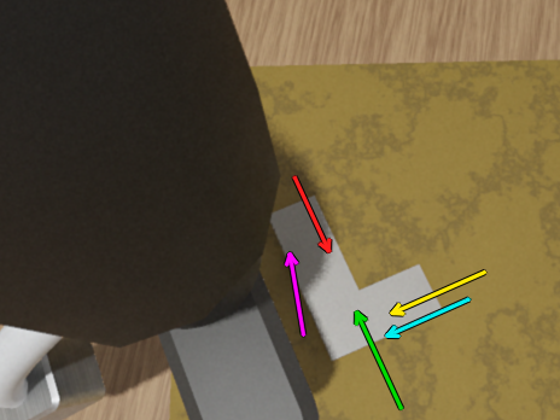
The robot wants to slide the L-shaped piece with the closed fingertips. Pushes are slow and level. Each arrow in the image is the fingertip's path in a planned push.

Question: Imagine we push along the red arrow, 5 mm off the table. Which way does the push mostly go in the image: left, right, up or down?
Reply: down

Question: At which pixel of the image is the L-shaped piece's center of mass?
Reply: [344, 284]

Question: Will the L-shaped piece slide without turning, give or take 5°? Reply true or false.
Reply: true
